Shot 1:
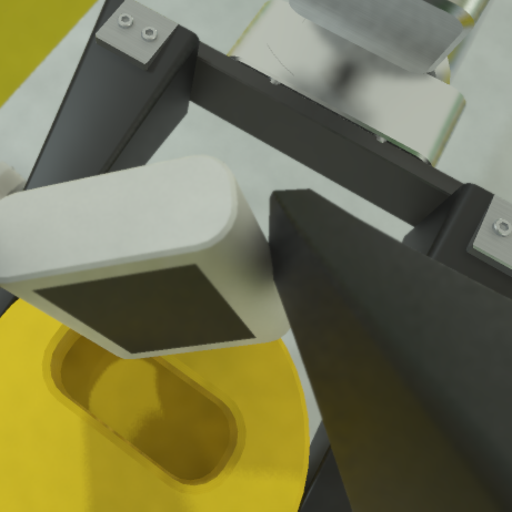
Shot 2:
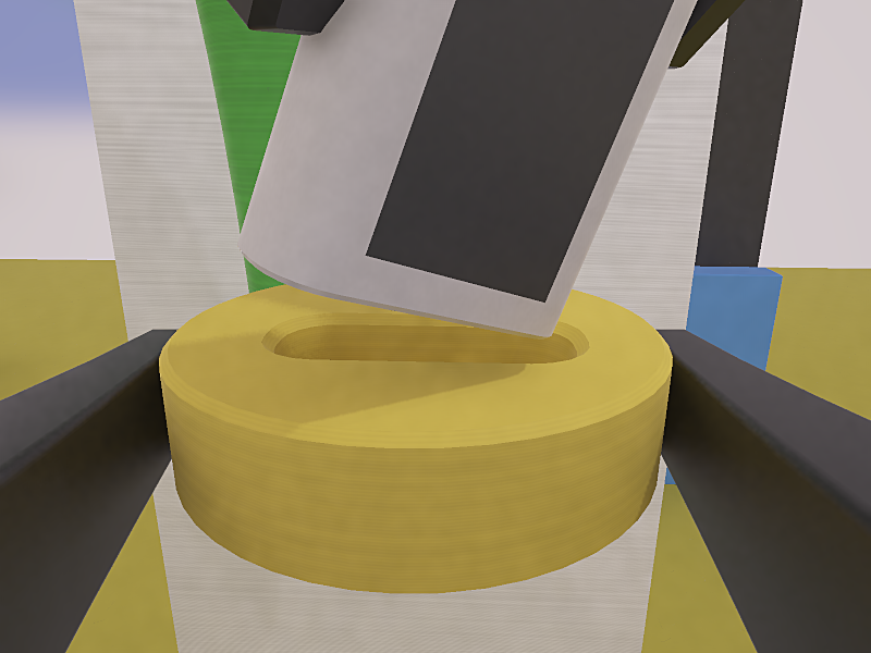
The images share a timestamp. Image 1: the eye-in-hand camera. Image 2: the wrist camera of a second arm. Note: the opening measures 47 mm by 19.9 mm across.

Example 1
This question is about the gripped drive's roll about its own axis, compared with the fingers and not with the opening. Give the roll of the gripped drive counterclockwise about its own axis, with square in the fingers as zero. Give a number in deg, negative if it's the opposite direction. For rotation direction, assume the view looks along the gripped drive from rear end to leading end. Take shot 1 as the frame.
-1
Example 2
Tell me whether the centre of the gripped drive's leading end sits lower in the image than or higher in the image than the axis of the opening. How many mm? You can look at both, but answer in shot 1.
16.5 mm higher
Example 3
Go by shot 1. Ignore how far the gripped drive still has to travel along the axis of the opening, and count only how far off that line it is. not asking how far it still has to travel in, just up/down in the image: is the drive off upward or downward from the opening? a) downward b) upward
b
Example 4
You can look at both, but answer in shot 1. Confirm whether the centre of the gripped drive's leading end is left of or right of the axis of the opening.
Right
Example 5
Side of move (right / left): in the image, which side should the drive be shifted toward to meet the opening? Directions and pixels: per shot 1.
Left
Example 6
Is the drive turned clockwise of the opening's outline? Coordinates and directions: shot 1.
No.
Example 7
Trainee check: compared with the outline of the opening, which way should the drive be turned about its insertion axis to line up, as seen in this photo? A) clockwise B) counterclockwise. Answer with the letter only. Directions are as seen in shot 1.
A
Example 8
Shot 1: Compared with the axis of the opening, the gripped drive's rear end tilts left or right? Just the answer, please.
Left
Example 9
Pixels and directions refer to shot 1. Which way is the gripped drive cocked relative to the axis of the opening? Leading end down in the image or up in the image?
Down
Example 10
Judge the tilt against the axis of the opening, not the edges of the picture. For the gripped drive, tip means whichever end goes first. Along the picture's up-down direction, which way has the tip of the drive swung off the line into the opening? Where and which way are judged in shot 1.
Downward
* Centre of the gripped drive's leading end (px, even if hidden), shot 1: (197,315)
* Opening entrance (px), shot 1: (142,397)
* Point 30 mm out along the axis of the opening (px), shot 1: (138,388)
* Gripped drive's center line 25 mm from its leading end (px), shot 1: (159,278)
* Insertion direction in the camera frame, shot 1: [-0.01, 0.37, 0.93]
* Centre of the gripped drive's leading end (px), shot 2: (412,298)
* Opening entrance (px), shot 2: (425,335)
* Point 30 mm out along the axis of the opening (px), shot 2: (425,136)
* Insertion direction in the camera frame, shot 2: [0.00, 0.95, 0.31]
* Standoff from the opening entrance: 11.5 mm
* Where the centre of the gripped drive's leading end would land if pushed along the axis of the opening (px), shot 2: (412,386)
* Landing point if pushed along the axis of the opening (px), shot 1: (194,324)
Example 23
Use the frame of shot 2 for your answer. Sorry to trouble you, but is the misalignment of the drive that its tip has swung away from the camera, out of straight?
No
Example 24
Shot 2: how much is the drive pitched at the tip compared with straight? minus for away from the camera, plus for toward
+4°
